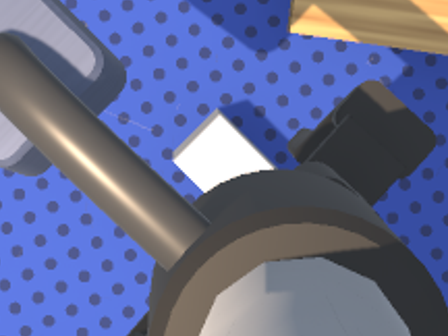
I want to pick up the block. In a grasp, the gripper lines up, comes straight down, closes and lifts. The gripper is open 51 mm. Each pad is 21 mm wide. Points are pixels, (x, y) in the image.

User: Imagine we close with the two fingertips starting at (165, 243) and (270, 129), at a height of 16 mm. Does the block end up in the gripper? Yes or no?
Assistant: Yes
